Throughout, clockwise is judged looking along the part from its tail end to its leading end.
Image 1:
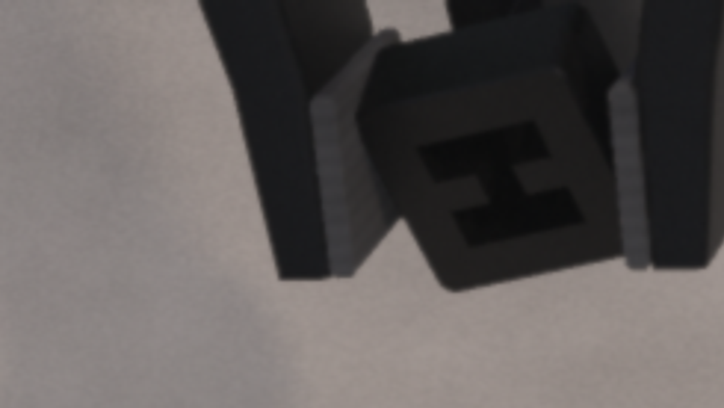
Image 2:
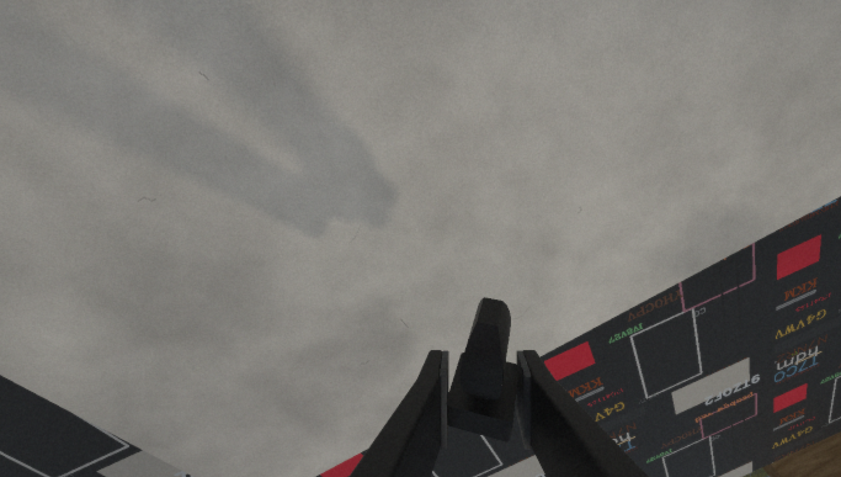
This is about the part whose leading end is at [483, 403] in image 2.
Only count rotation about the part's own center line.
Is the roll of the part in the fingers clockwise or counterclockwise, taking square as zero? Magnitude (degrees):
clockwise, 13.9°

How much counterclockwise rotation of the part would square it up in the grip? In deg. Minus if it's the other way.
13.9
